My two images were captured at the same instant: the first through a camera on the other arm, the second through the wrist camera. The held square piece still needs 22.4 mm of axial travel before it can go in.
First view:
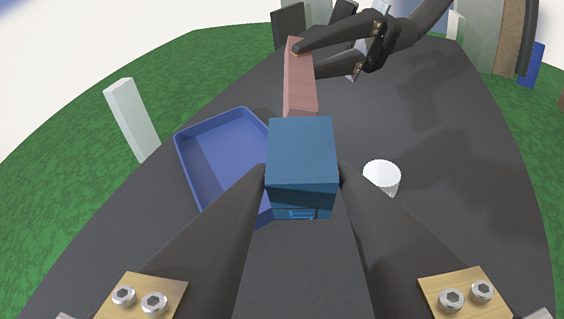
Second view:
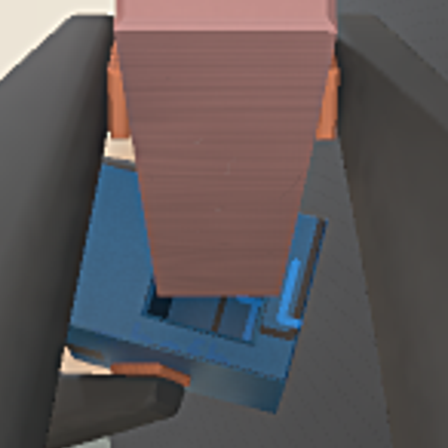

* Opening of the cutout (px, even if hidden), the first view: [301, 146]
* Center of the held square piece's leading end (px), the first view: [300, 119]
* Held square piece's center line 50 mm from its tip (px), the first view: [298, 73]
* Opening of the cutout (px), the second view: [213, 276]
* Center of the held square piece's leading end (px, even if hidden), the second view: [218, 240]
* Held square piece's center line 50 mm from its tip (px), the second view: [221, 120]
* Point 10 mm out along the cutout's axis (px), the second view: [213, 260]
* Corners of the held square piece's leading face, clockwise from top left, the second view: [166, 189], [272, 190], [273, 292], [163, 292]
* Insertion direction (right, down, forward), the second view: [0.07, 0.47, 0.88]
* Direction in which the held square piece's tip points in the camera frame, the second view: [0.07, 0.47, 0.88]
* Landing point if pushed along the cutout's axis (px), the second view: [218, 276]
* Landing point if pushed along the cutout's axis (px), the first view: [300, 147]
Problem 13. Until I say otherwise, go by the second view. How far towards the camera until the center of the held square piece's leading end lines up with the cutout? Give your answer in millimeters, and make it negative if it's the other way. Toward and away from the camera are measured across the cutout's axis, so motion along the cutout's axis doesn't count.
0
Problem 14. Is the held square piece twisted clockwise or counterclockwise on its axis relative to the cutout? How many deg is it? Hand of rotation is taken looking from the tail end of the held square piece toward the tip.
Counterclockwise, 15°
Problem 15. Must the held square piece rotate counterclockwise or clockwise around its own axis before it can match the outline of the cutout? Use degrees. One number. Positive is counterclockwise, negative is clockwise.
-15
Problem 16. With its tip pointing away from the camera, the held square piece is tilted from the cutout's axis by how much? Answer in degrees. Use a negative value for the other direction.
0
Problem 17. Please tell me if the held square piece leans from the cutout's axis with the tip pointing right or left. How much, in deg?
0°
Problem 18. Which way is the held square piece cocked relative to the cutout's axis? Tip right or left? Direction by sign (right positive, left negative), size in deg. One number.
0
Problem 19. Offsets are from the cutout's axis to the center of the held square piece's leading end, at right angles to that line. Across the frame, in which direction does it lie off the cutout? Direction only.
right
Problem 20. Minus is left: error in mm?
1 mm
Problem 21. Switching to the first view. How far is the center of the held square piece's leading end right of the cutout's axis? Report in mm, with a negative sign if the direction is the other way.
0
